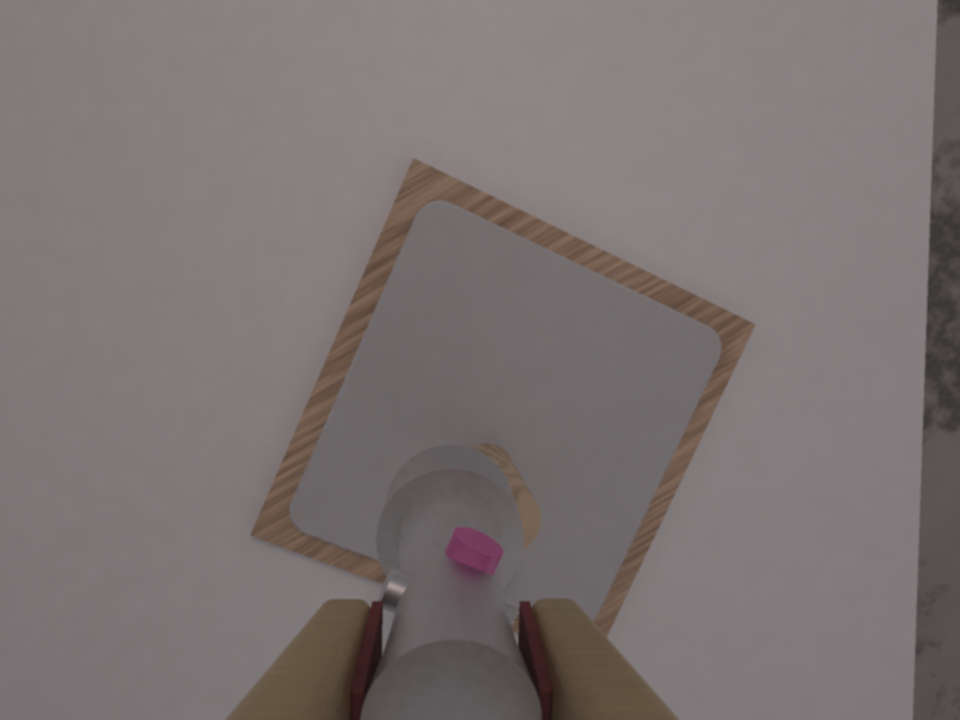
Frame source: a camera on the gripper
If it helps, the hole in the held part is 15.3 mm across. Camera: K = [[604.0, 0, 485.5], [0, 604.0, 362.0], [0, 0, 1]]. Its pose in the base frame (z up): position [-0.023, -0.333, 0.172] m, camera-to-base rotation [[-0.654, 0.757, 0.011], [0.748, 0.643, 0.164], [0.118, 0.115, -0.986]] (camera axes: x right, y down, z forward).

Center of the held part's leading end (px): x=450, y=506
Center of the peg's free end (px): x=508, y=520
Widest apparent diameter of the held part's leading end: 127 px
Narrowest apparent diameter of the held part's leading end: 121 px
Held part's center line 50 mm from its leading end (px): x=451, y=654
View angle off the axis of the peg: 23°
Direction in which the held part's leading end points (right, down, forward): [-0.06, -0.11, 0.99]
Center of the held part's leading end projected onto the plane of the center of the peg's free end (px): x=447, y=488
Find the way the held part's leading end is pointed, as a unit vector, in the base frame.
[-0.03, 0.05, -1.00]
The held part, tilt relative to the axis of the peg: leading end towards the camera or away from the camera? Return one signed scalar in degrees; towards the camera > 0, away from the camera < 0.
-1
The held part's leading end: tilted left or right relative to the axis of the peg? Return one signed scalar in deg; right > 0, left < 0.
+3
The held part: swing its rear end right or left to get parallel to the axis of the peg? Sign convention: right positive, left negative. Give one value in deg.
+3
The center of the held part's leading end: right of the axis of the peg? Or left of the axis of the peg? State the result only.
Left
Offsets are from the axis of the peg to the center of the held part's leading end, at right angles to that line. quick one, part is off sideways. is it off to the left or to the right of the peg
to the left
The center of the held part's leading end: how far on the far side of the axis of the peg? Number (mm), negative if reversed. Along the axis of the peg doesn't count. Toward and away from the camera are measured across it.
-11.2
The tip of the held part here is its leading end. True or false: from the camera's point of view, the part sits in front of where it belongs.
True
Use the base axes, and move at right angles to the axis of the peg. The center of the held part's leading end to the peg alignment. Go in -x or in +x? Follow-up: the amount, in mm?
-x, 2.9 mm
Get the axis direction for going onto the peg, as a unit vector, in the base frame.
[0.00, 0.00, -1.00]
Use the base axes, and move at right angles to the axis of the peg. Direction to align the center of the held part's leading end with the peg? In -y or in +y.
+y
